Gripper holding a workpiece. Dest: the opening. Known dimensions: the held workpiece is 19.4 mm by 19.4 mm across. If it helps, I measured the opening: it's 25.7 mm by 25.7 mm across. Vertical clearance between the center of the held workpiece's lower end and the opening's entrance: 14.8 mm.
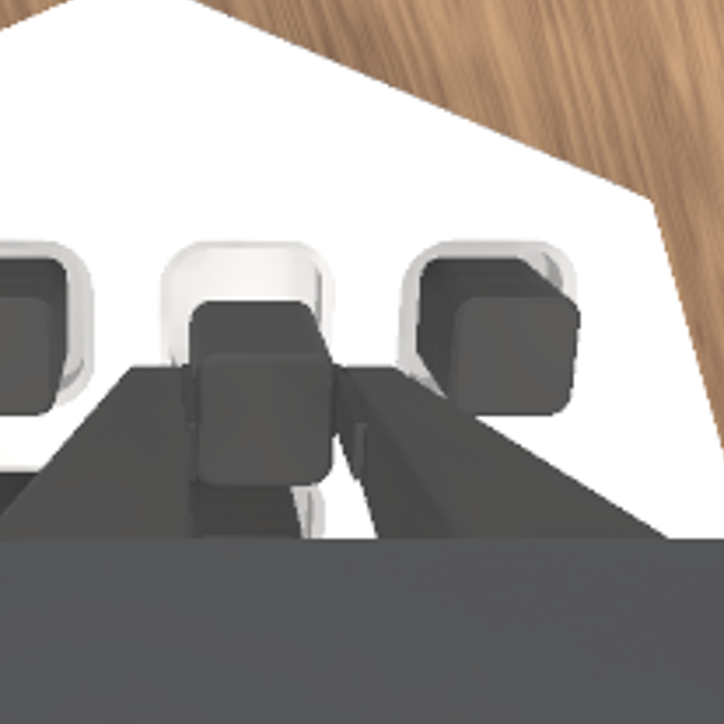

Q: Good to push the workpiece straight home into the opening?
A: Yes. It's lined up and straight, so guide it straight in.

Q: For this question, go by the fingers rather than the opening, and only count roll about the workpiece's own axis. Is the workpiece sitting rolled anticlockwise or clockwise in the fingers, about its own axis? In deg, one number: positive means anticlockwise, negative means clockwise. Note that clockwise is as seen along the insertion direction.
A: 0.0
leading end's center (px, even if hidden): (250, 358)
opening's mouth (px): (246, 326)
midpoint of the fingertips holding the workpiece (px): (260, 388)
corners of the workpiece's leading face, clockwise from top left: (195, 304), (308, 304), (304, 410), (194, 410)
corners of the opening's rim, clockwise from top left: (170, 251), (325, 251), (319, 397), (170, 397)
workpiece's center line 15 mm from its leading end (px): (257, 390)
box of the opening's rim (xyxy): [170, 251, 325, 397]
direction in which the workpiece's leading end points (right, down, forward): [0.00, -0.33, 0.95]
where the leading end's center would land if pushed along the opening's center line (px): (245, 331)
